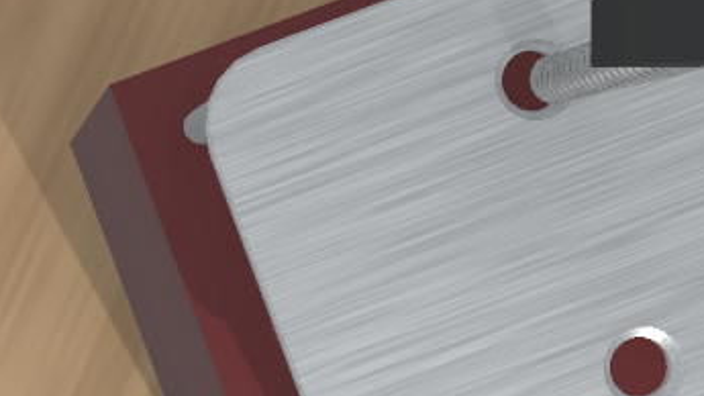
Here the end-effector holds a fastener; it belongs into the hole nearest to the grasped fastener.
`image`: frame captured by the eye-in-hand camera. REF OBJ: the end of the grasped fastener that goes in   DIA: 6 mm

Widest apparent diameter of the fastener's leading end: 49 px
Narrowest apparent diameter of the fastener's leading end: 48 px
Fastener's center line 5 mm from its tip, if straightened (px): (576,72)
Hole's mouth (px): (535,79)
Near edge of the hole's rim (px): (506,88)
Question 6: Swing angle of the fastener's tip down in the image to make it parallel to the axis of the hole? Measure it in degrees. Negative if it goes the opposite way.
0
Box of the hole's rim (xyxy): [505, 48, 566, 110]
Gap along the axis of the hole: 0 mm
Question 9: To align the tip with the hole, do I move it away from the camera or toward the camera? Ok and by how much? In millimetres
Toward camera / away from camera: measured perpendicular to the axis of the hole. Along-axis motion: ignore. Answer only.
2 mm toward
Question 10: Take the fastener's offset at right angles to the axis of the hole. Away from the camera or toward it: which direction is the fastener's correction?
Toward the camera.
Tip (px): (553,79)
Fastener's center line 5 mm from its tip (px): (576,72)
